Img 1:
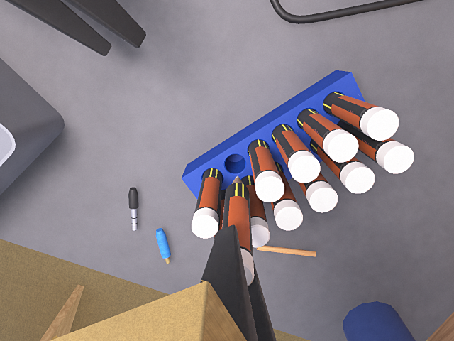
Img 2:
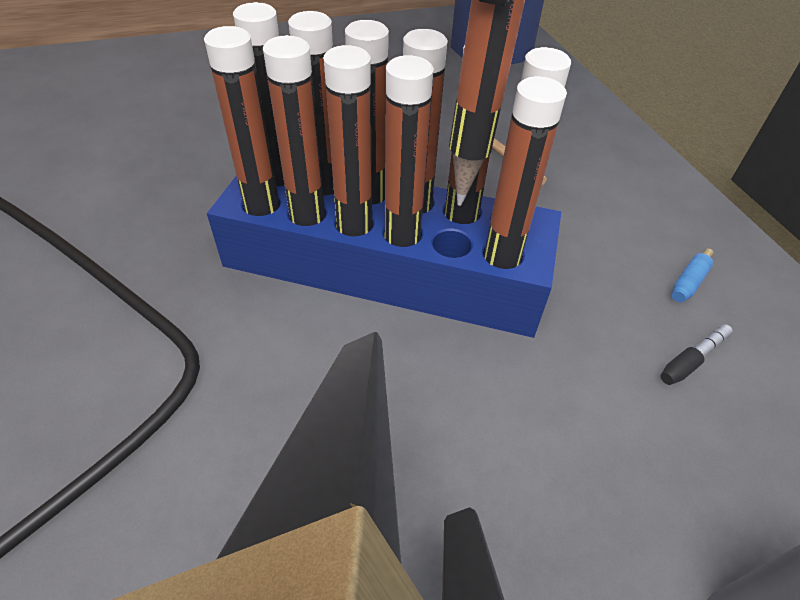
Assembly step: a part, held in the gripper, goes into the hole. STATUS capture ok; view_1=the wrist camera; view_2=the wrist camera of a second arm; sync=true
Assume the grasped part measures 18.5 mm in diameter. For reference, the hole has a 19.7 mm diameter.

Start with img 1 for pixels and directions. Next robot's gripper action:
Move the part 2 mm left and 4 mm to the near side. Then push it straight in.
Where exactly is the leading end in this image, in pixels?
[237, 176]
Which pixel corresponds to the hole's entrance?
[235, 164]
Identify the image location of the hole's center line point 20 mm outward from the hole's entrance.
[235, 172]
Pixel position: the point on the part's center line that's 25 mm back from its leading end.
[237, 189]
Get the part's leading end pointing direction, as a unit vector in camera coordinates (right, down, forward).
[0.03, -0.40, 0.92]
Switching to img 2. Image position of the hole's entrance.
[452, 242]
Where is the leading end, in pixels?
[459, 204]
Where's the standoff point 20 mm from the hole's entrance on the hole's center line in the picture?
[456, 211]
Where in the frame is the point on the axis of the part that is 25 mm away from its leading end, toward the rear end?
[467, 160]
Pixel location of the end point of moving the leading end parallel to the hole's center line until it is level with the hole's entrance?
[454, 237]
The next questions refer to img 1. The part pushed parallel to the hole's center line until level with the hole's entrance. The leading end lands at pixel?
[237, 168]
